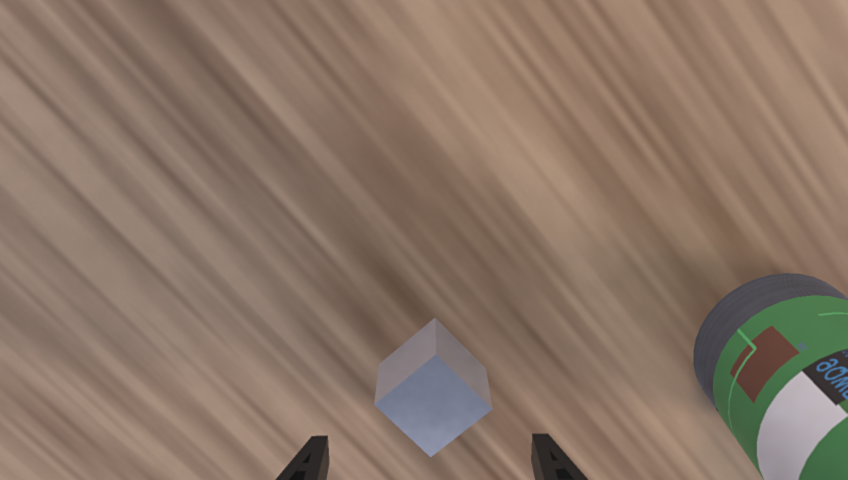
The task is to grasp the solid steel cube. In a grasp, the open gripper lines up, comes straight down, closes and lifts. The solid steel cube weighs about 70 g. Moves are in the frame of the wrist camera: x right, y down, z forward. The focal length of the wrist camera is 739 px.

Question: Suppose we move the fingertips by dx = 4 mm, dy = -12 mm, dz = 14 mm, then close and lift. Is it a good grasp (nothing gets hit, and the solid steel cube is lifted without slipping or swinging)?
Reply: Yes.

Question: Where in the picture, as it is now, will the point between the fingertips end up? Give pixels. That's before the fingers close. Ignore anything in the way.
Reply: (443, 385)

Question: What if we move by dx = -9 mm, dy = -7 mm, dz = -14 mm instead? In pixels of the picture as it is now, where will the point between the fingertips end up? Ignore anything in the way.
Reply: (390, 436)

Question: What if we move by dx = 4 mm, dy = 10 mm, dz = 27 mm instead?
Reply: (444, 456)

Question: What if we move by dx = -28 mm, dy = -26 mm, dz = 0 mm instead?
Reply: (315, 341)
